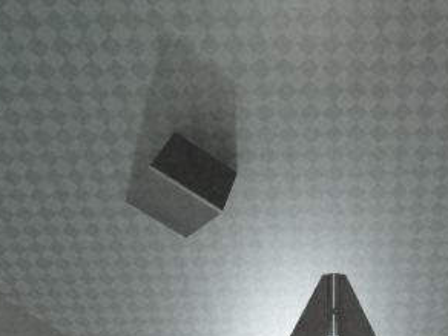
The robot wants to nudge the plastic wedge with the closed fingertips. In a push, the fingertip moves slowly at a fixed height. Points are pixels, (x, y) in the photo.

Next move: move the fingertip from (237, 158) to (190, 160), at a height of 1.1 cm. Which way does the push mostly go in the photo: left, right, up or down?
left

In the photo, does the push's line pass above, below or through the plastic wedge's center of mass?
Above it

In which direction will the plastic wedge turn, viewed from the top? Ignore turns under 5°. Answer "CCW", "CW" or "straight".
CCW
